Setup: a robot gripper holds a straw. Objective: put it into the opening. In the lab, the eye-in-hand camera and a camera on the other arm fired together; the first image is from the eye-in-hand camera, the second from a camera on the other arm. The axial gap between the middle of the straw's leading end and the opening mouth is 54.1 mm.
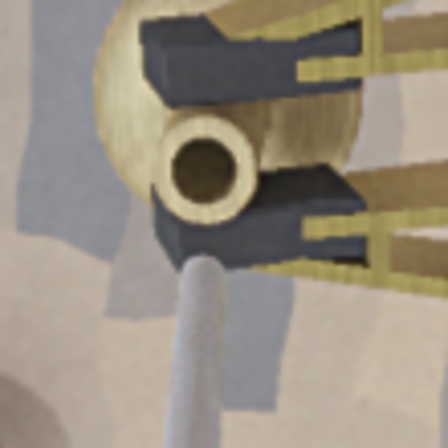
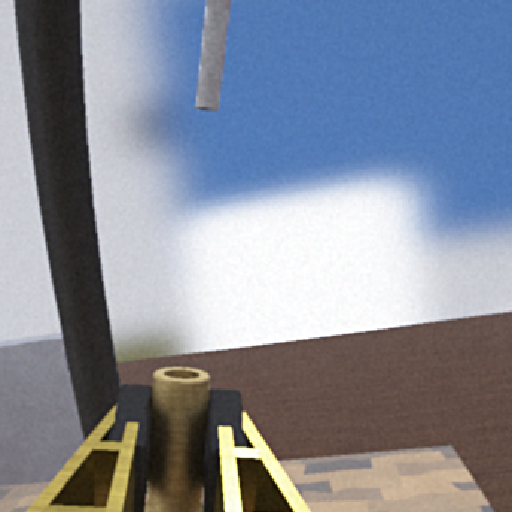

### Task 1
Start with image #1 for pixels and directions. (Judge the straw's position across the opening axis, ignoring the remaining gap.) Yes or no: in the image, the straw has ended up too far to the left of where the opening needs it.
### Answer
No
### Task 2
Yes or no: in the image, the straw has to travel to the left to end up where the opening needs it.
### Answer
Yes
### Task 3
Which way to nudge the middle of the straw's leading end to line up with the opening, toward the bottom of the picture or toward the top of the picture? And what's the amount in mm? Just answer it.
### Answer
Down, 2 mm
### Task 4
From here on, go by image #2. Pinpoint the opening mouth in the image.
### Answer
(181, 374)
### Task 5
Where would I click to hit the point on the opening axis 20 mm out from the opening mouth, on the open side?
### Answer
(186, 283)
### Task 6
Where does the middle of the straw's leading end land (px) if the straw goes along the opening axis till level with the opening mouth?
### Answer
(190, 379)
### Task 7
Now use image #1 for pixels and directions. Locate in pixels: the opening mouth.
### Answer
(204, 171)
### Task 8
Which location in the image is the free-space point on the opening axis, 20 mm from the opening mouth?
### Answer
(190, 213)
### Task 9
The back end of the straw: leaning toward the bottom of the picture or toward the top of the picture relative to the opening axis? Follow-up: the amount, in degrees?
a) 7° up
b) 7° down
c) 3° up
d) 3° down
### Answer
c
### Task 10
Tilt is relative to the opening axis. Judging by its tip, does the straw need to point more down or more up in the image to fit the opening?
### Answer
up
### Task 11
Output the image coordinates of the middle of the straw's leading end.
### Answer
(203, 278)
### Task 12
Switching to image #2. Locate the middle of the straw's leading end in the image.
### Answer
(207, 109)
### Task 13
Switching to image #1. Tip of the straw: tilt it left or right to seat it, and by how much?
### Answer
Right by 3°
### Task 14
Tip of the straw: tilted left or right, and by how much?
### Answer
Left by 3°
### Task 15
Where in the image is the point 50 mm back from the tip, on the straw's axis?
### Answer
(193, 423)
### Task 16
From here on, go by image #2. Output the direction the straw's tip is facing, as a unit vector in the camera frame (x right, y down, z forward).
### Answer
[-0.11, 0.95, 0.28]
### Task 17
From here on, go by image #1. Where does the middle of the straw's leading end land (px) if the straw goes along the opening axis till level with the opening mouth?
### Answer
(237, 152)
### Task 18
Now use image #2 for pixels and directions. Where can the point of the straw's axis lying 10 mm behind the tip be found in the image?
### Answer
(213, 52)
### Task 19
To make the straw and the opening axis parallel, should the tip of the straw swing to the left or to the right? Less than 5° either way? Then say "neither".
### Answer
neither
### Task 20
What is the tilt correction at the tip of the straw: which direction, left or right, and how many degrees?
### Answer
Right, 3°
